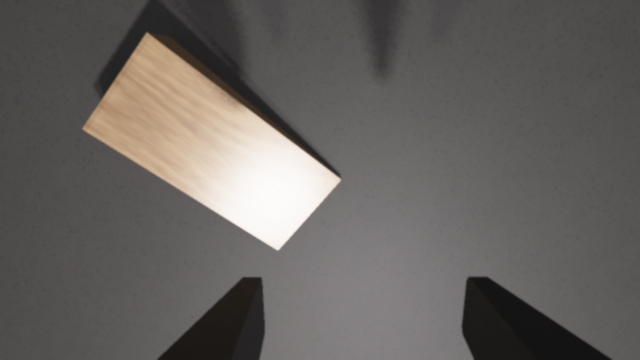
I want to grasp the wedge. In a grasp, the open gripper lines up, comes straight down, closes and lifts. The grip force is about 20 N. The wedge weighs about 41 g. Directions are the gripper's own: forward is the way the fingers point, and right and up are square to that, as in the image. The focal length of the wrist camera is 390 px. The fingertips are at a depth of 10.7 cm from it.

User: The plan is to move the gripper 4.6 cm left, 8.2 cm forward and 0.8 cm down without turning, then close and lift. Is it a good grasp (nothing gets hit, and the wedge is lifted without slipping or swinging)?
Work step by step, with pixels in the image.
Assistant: Open fingertips: (195, 221) and (308, 220)
Their height above the table: 1.0 cm
Way in: clear.
The fingers overlap it by 0.2 cm from their tips.
They meet a corner or a slope.
That's too steep for friction to hold.
Answer: No.
